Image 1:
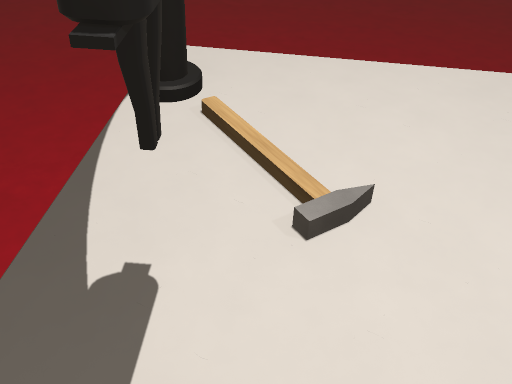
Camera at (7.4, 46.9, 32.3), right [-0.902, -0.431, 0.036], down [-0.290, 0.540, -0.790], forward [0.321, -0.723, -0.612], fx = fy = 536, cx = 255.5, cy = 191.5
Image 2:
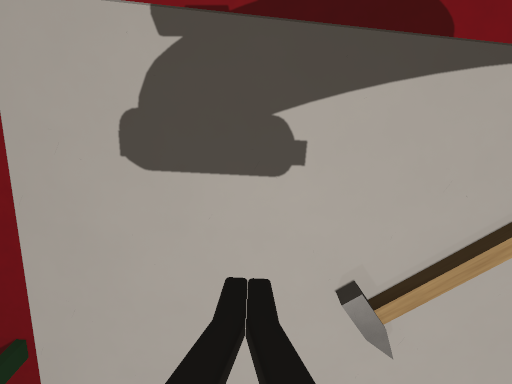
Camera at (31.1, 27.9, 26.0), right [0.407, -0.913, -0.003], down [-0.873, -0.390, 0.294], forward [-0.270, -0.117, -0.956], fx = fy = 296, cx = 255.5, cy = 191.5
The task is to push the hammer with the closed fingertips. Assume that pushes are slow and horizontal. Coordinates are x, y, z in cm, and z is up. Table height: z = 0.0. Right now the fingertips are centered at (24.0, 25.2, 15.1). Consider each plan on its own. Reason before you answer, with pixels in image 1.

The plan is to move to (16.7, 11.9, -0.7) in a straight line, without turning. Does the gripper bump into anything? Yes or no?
Path of the gripper's tip: (150, 141) to (317, 241)
Height above the table: 15.1 cm to -0.7 cm
After 18.8 cm, a finger hits the hammer at (306, 218).
Answer: Yes

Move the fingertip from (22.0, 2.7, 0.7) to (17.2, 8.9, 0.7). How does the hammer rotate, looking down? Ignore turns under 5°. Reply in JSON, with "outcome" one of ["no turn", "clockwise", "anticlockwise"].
Center of mass: (318, 200)
Path: (301, 161) to (324, 208)
Looking along the push, its line passes 0.3 cm left of the center of mass.
The fingertip meets that side 69° from head-on, so it slides along it, and the force ends up right of the center of mass.
That turns it counterclockwise.
Answer: {"outcome": "anticlockwise"}

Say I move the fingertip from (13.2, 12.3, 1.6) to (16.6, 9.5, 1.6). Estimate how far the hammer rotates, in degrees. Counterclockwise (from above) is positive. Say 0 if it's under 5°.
Center of mass: (318, 200)
Path: (356, 237) to (329, 207)
The line of the push goes through the center of mass.
That leaves almost no lever to turn it.
Answer: 0

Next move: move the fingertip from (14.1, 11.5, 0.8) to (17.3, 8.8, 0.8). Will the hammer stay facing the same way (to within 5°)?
Center of mass: (318, 200)
Path: (347, 235) to (324, 206)
Looking along the push, its line passes 0.1 cm right of the center of mass.
That leaves almost no lever to turn it.
Answer: Yes
